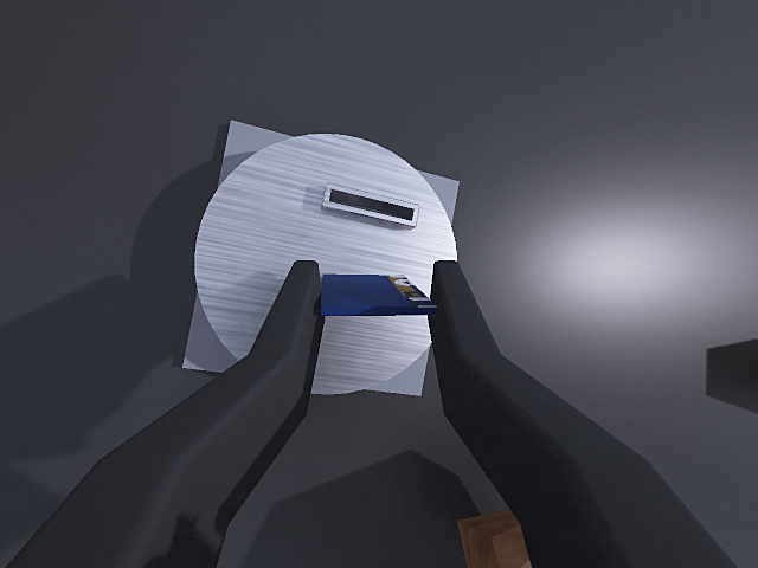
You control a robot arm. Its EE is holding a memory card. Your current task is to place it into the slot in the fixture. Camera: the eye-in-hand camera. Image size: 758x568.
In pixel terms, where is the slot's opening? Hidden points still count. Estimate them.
(372, 205)

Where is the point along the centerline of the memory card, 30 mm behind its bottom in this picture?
(378, 308)

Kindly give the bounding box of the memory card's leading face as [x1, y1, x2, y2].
[322, 273, 403, 281]

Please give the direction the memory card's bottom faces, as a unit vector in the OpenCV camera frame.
[-0.15, -0.23, 0.96]

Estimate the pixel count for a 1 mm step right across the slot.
3.3

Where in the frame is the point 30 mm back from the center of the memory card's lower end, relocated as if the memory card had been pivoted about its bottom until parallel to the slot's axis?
(388, 277)

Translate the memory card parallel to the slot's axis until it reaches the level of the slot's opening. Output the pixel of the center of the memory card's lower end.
(363, 277)

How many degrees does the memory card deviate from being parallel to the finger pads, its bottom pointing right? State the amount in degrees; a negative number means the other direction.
-9

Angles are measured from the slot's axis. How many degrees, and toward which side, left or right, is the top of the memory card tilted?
3 degrees, left

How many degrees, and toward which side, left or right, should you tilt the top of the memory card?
3 degrees, right

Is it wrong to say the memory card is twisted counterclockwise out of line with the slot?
No

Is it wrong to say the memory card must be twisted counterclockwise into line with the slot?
Yes

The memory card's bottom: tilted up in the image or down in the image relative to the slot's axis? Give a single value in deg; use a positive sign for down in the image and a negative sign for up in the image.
-12

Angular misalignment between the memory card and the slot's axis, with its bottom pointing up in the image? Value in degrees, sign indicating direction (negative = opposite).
12

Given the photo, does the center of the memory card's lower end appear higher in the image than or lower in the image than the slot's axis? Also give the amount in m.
lower, 0.0217 m

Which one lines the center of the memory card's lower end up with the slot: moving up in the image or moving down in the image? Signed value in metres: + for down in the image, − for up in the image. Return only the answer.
-0.0217

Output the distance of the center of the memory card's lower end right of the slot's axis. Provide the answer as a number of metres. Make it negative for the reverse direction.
-0.0029
